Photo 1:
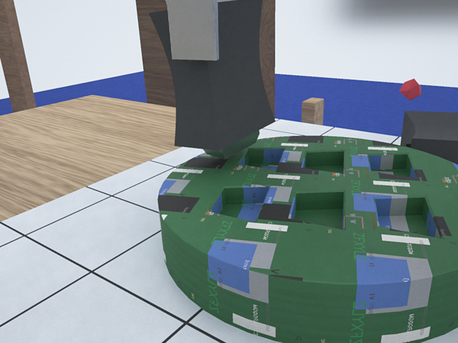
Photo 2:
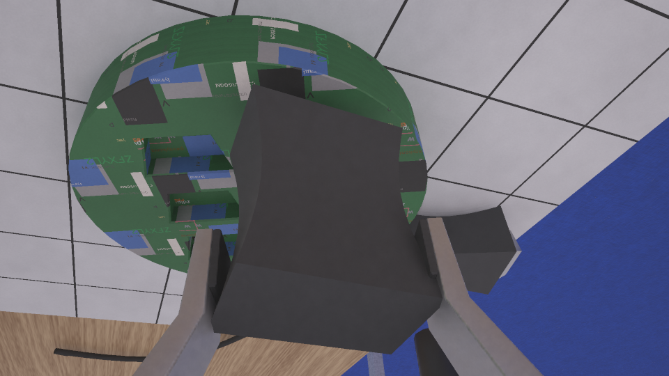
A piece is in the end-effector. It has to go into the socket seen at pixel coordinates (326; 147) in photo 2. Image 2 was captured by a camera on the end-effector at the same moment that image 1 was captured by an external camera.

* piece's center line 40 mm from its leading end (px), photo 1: (219, 78)
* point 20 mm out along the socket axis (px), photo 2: (329, 187)
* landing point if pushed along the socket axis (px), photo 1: (229, 157)
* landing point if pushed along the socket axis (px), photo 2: (313, 115)
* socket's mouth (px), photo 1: (262, 156)

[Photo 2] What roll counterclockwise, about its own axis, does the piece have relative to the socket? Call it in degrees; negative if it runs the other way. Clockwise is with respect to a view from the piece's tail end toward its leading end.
-23

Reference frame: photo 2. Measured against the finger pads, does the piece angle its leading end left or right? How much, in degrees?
right, 1°
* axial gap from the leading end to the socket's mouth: 4.8 mm
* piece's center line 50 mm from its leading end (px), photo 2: (320, 232)

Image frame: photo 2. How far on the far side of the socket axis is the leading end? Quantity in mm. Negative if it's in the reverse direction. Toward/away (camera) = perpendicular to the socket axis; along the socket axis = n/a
-17.9
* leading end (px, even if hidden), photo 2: (314, 124)

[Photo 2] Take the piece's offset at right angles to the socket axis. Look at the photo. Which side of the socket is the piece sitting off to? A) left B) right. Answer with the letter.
A

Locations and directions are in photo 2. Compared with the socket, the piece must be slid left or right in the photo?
Right
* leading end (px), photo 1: (229, 149)
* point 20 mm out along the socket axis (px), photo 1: (261, 122)

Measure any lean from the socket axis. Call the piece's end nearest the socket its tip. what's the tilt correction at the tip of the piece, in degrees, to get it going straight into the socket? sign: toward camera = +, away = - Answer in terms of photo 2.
+6°

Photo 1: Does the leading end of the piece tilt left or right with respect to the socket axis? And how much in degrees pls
right, 6°

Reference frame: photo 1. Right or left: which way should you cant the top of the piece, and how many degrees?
Right, 6 degrees
